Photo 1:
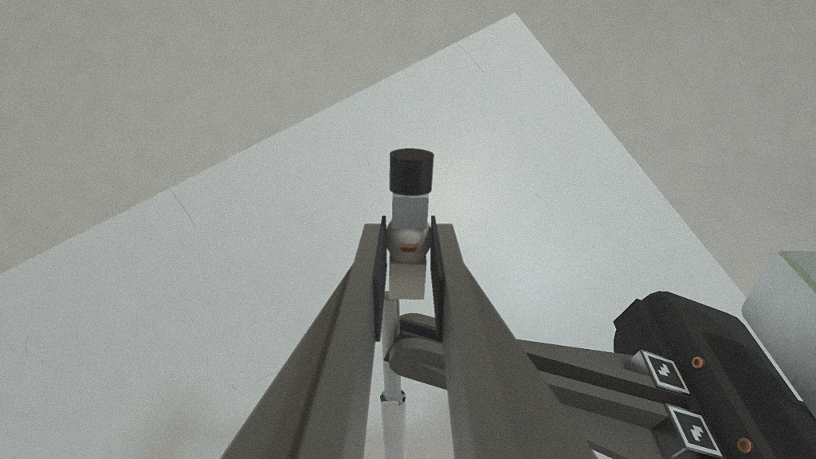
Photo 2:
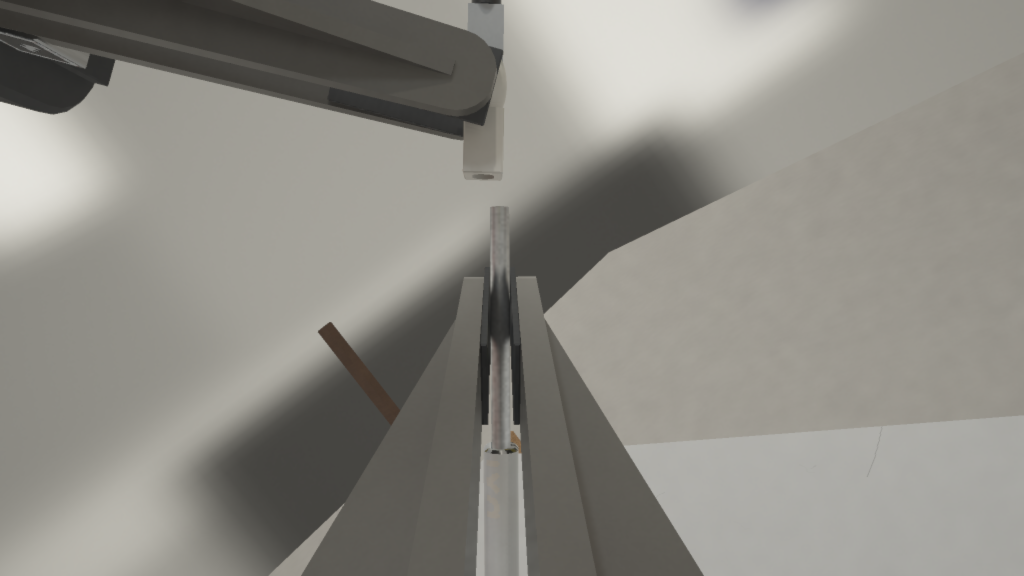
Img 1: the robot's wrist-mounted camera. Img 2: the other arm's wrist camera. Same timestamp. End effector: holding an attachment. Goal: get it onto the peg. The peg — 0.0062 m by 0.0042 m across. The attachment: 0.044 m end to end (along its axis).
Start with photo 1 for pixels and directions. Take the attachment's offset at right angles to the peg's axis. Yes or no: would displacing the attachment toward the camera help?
No
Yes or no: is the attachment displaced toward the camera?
Yes
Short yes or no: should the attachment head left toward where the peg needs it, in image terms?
Yes
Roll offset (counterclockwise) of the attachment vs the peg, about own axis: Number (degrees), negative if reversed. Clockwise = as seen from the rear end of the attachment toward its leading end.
1.1
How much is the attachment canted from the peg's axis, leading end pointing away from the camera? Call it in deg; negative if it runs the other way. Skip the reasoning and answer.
-1.5
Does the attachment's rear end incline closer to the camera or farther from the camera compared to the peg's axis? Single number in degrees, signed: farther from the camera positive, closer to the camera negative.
1.5
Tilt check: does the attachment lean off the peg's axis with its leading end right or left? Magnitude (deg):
Left, 1.9°
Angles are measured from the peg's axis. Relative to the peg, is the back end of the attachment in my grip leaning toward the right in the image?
Yes
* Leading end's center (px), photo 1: (406,290)
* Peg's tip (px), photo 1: (389,295)
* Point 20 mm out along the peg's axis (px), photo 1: (387,245)
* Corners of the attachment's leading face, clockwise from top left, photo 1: (389,280), (423,281), (424,300), (388,299)
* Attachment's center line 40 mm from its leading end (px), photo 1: (411,169)
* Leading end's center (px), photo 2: (483,176)
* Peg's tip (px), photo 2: (499,208)
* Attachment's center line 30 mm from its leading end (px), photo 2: (485,33)
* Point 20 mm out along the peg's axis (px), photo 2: (499,117)
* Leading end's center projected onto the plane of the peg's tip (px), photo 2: (483,204)
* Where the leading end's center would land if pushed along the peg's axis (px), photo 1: (406,304)
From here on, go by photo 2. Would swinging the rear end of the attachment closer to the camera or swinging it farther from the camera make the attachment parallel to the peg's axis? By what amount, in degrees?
Farther, 1.9°
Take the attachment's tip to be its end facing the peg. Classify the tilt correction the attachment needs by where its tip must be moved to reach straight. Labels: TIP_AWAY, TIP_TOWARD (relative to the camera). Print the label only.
TIP_TOWARD
